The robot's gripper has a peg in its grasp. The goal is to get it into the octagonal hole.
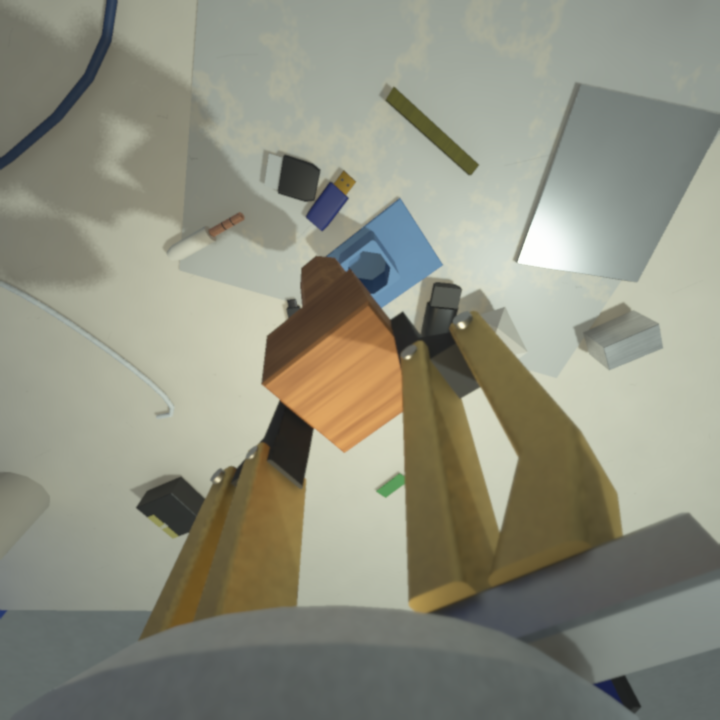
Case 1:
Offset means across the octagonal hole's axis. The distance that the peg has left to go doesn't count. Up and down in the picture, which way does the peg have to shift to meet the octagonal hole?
Down
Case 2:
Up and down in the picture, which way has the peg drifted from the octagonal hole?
Up
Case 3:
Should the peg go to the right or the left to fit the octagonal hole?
It should go to the right.
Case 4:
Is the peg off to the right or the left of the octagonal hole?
It's off to the left.
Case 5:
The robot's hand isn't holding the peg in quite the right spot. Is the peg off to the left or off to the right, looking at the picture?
It's off to the left.
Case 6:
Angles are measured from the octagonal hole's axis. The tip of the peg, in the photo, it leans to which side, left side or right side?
left
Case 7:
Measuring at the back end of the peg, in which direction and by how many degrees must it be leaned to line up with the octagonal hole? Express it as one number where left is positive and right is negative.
+10°
